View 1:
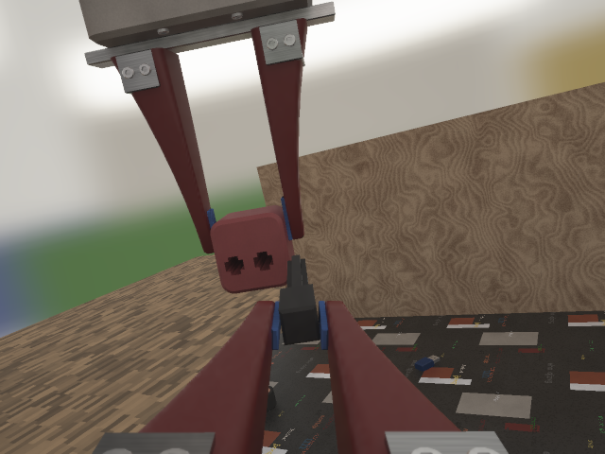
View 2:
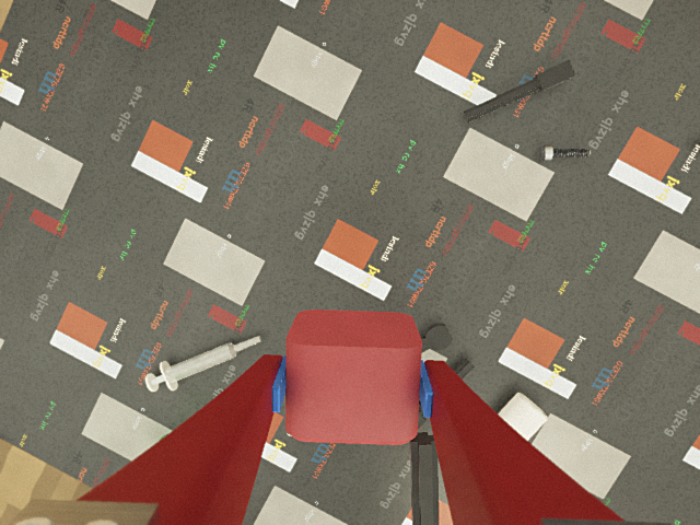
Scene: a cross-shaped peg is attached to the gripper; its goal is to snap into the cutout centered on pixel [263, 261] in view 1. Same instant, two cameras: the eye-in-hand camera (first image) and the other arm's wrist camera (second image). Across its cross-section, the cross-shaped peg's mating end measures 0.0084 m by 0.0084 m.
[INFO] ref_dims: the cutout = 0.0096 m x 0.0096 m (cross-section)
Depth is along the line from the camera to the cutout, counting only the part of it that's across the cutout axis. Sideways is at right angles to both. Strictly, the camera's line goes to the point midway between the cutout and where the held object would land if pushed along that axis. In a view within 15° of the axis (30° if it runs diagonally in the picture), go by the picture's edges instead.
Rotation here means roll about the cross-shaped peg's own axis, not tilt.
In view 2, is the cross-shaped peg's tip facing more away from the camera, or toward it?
toward
